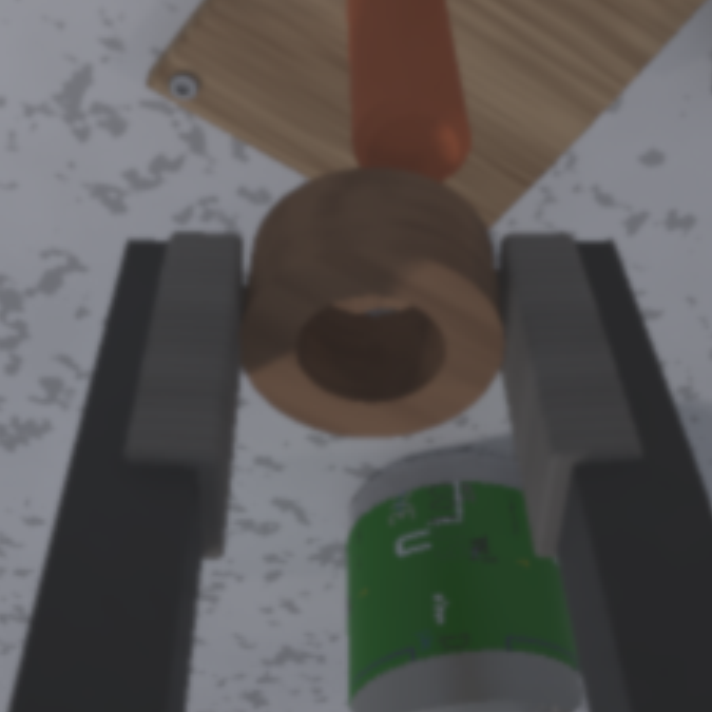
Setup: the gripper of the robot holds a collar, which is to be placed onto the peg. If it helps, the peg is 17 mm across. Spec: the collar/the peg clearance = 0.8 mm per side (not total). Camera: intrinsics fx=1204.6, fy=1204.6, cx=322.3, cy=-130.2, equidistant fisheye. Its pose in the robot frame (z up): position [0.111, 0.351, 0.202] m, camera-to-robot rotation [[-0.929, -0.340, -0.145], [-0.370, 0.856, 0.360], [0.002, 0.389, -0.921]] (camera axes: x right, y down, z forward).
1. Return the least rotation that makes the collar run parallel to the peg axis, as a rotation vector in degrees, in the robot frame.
[-1, -3, 0]
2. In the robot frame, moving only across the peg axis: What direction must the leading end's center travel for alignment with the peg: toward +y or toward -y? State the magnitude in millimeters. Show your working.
Move to the right ≈ 6.8 mm, along [-0.89, -0.46, 0.00]
Move further from the camera ≈ -7.7 mm, along [-0.46, 0.89, 0.00]
y: 6.8 × -0.46 + -7.7 × 0.89 = -10.0 mm
=> -y, 10.0 mm
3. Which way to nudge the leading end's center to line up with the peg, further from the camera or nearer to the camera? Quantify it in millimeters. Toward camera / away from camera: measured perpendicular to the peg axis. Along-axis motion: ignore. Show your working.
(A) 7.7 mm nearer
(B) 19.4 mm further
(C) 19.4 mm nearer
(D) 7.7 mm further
Leading end at (372, 263), peg at (412, 151)
Gap along the axis ≈ 14.4 mm
Pushed straight on, it lands at (369, 198)
Its miss has a component of 42.5 px further from the camera
Scale that way ≈ 5.52 px/mm
Offset = 42.5 / 5.52 = 7.7 mm
=> A
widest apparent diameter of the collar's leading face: 243 px
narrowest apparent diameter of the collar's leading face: 184 px
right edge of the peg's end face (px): (458, 147)
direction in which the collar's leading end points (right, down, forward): [0.04, -0.36, 0.93]
